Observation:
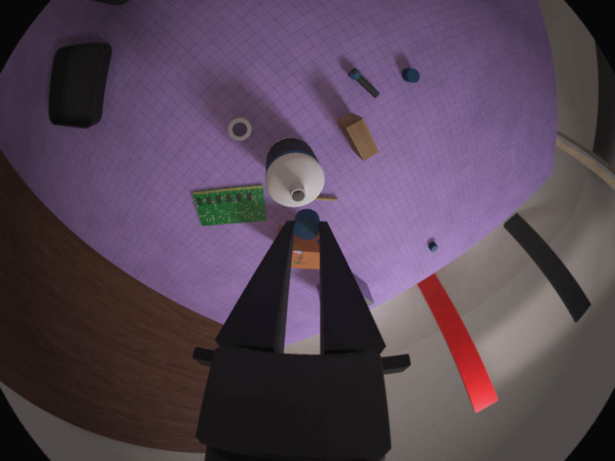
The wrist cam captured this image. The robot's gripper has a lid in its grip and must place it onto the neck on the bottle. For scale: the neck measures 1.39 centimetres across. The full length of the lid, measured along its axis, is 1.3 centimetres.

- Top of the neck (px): (298, 195)
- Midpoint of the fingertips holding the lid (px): (306, 225)
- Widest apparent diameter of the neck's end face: 16 px
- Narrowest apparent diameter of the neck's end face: 14 px
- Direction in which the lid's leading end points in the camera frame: [0.03, -0.60, 0.80]
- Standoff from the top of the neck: 31.8 mm
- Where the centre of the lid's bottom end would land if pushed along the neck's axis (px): (301, 197)
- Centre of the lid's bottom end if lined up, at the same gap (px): (303, 217)
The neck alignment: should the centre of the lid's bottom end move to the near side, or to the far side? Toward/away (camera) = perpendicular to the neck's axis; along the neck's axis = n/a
Near side
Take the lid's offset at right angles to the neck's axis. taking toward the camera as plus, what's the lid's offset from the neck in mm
-2.5 mm
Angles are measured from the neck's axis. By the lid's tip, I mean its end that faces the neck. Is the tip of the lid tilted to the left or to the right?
The tip is tilted to the right.
